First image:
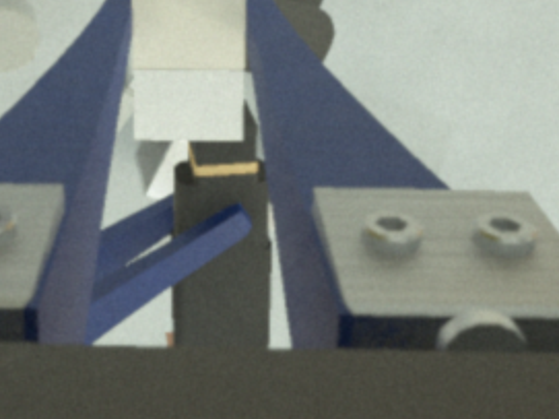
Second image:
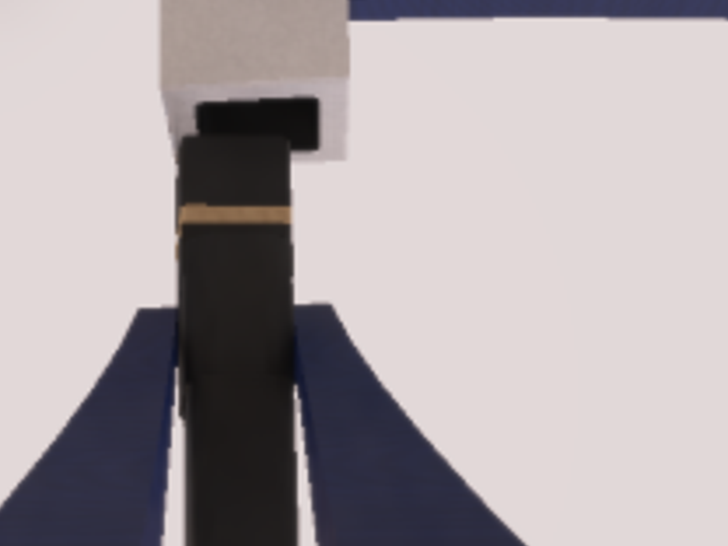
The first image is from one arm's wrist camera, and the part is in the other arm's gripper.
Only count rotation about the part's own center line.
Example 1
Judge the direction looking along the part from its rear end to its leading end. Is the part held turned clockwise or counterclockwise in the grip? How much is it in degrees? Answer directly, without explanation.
5° clockwise
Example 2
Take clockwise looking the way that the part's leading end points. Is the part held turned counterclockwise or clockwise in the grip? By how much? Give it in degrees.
5° clockwise
